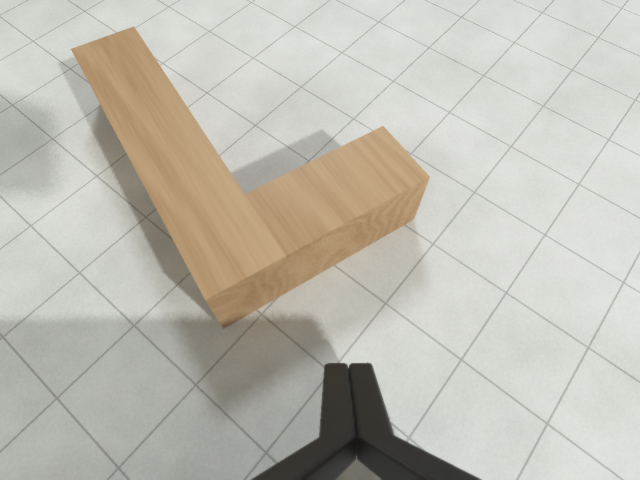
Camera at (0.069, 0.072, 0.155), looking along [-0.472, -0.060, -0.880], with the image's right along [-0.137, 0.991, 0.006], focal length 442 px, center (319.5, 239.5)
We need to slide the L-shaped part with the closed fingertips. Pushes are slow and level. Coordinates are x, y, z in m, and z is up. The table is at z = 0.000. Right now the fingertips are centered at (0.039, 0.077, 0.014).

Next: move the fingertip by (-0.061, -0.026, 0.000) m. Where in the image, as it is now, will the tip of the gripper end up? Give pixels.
(298, 203)

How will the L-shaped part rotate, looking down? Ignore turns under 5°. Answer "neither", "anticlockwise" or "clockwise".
anticlockwise

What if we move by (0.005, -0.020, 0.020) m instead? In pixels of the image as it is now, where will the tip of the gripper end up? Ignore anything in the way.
(275, 366)

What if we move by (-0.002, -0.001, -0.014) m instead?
(342, 377)

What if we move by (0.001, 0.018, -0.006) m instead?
(403, 391)
